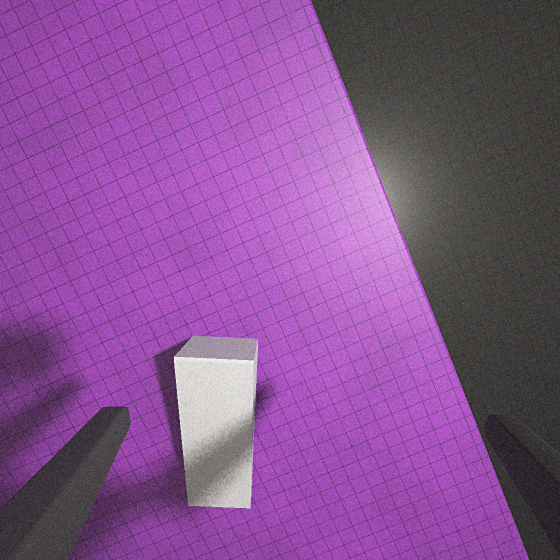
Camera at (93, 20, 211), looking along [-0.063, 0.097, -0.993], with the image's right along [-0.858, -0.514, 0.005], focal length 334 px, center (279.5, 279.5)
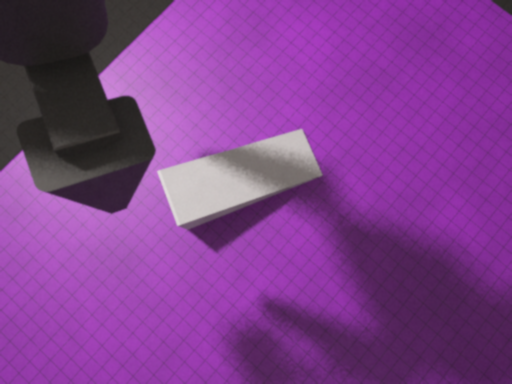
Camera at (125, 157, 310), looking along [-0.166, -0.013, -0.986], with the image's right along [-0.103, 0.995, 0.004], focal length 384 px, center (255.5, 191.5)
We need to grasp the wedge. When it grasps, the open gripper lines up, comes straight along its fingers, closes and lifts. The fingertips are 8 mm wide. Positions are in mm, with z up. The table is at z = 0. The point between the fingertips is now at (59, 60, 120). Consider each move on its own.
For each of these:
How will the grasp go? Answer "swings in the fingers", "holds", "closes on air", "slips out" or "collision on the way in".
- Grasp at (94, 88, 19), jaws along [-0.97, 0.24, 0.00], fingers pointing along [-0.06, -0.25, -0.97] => slips out
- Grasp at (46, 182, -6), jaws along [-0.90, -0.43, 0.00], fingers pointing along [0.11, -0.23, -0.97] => collision on the way in
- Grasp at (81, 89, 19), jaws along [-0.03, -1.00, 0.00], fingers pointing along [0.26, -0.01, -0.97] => collision on the way in
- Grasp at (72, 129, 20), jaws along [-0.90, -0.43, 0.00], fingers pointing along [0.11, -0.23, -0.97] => holds
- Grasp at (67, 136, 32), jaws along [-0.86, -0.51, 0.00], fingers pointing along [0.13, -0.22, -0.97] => closes on air
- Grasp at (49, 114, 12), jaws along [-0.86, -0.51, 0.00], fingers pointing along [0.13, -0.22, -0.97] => holds
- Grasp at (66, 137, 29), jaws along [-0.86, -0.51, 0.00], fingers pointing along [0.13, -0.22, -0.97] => closes on air
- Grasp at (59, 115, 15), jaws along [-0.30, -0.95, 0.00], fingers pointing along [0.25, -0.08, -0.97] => collision on the way in
